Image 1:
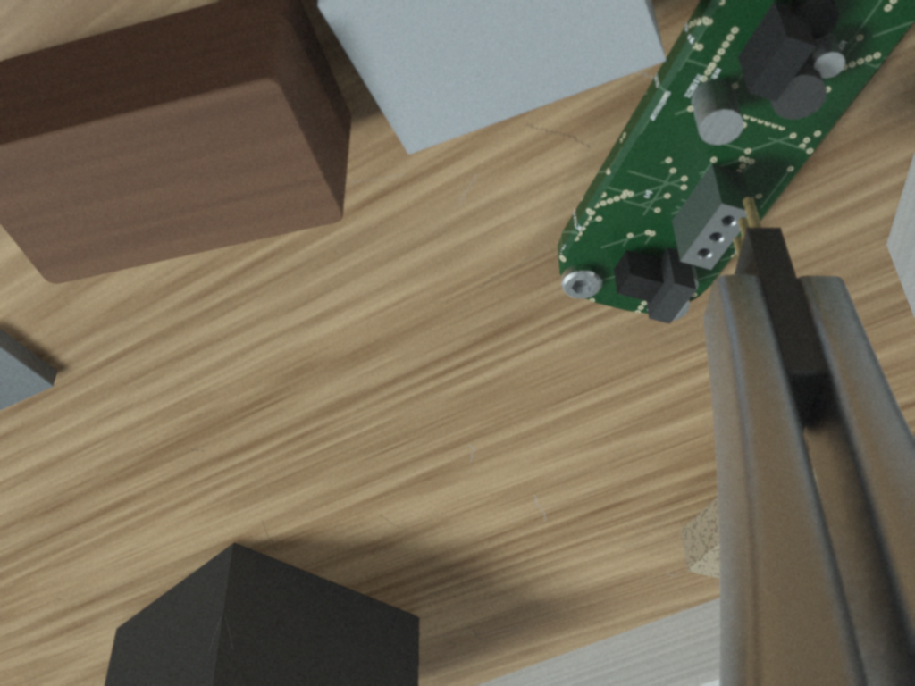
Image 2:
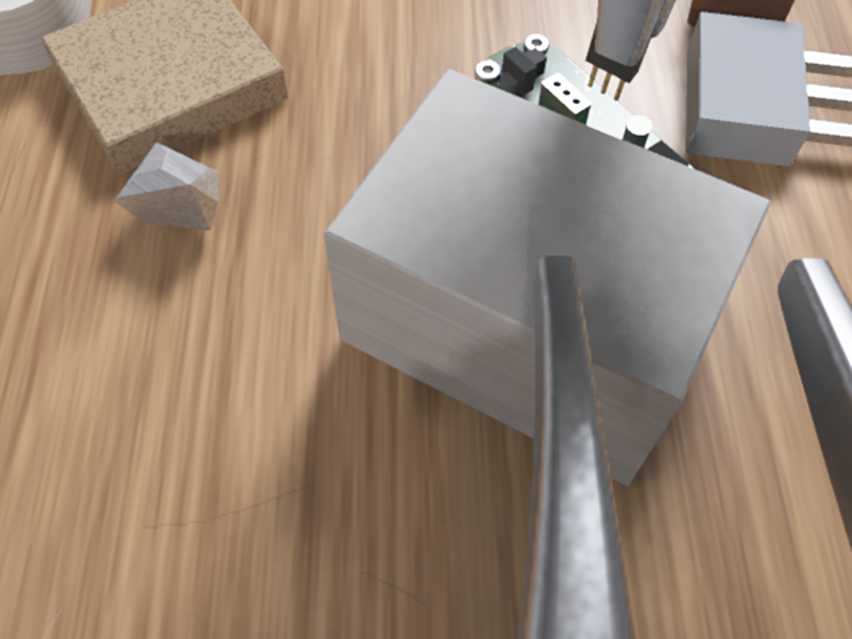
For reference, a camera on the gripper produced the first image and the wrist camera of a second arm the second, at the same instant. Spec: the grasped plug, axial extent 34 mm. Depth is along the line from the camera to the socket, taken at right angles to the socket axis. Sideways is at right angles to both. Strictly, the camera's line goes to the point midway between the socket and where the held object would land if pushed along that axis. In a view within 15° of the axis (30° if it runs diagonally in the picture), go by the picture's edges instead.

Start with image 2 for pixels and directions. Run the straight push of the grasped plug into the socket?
Not yet. Swing the grasped plug's tail end 3 deg to the left, pivoting on its tip. Turn it 19 deg clockwise, as seen from its tail end. Shift the grasped plug 8.3 mm to the left and 3.9 mm further from the camera. Then slide it straight in.

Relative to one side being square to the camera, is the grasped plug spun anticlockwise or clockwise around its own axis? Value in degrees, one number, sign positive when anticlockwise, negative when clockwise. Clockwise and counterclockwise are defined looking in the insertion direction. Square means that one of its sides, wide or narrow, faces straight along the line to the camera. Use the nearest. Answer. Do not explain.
-15
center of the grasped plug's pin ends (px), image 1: (743, 220)
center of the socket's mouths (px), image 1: (716, 237)
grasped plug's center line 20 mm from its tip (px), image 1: (772, 321)
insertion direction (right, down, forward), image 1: [0.00, -0.75, 0.66]
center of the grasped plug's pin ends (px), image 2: (602, 92)
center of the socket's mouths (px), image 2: (566, 92)
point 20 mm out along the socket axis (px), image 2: (580, 28)
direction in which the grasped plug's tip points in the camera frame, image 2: [-0.05, 0.48, 0.88]
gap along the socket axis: 6.3 mm
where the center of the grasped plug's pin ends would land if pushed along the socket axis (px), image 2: (598, 111)
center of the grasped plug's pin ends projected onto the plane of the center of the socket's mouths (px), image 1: (735, 190)

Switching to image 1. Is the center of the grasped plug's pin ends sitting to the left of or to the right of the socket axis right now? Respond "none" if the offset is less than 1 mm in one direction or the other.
right
